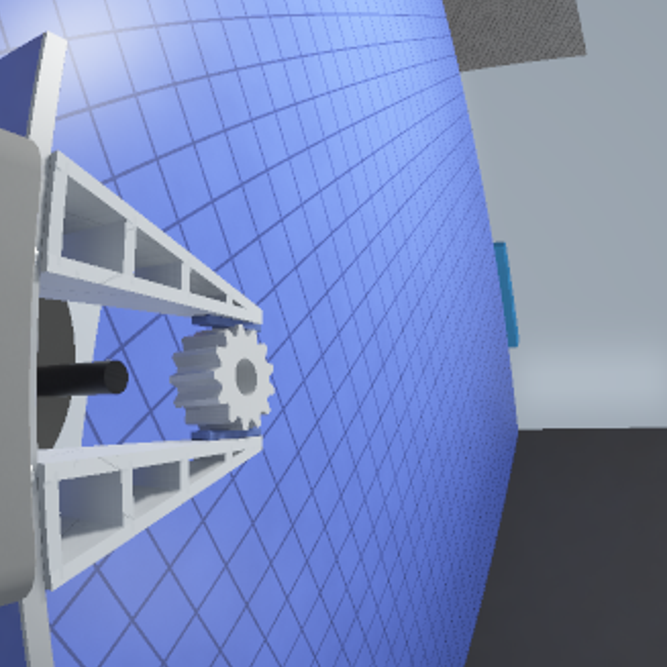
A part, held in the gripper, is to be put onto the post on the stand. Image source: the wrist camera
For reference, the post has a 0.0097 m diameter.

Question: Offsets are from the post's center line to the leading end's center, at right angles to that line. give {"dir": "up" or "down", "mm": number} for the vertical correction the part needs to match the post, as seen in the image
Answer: {"dir": "up", "mm": 2.5}
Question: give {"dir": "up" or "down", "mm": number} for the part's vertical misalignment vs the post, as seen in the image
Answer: {"dir": "down", "mm": 2.5}
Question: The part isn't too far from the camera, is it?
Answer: Yes, it is.
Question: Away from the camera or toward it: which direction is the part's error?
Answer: Away from the camera.
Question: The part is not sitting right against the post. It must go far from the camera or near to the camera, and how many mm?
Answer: Near to the camera, by 12.9 mm.
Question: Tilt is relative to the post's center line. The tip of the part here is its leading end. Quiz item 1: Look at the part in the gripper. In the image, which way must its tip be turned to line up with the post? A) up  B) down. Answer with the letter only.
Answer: A
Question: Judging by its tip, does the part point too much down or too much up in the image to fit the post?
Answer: down
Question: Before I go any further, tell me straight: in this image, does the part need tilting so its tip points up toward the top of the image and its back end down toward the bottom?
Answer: Yes
